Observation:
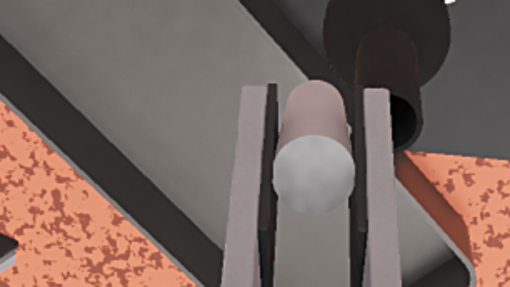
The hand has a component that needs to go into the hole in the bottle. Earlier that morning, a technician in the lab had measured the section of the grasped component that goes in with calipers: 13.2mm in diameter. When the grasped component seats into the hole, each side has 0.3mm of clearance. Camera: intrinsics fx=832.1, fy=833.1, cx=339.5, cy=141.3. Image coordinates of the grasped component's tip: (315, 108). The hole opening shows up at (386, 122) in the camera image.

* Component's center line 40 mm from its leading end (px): (313, 171)
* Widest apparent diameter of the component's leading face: 57 px
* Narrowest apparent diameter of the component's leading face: 55 px
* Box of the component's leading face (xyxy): [286, 80, 343, 135]
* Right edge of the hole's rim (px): (417, 124)
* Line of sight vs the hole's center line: 25 degrees
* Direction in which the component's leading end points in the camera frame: [-0.02, -0.30, 0.95]
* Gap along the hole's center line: 8.8 mm
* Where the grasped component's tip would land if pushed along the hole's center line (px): (318, 92)
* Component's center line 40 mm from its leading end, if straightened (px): (297, 203)
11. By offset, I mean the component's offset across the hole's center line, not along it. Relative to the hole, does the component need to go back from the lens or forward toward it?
Back from the lens, 5.9 mm.
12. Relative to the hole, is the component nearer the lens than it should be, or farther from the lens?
Nearer
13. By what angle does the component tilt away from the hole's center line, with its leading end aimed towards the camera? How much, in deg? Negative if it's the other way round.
-9
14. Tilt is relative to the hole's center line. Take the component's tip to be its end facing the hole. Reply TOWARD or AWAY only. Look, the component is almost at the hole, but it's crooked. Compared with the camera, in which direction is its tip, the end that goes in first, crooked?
AWAY
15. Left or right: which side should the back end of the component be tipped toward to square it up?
Left
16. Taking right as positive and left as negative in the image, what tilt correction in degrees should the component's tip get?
3°
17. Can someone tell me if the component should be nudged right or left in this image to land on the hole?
It should be nudged right.
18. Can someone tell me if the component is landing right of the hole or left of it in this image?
It's landing left of it.
